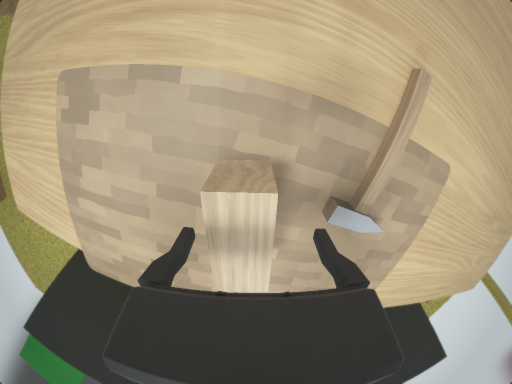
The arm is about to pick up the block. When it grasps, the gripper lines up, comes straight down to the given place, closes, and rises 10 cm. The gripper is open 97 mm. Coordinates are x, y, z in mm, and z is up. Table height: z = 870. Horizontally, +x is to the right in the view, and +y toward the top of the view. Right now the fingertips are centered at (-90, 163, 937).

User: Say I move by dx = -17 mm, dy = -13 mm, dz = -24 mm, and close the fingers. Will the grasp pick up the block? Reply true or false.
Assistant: true

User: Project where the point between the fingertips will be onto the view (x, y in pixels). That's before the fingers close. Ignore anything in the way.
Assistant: (235, 229)

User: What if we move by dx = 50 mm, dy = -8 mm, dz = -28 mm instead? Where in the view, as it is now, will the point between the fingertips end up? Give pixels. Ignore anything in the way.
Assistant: (307, 221)

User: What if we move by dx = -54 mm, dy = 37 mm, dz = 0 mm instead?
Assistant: (180, 193)

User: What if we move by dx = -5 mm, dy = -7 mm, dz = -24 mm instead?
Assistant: (248, 224)

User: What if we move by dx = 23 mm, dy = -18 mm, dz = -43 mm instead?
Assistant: (277, 221)

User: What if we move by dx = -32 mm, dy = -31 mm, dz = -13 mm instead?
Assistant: (220, 251)

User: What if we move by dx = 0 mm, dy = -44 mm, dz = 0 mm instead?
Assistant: (254, 271)

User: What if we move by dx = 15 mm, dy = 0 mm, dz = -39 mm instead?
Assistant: (269, 209)

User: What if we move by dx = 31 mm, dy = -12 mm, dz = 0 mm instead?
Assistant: (290, 246)
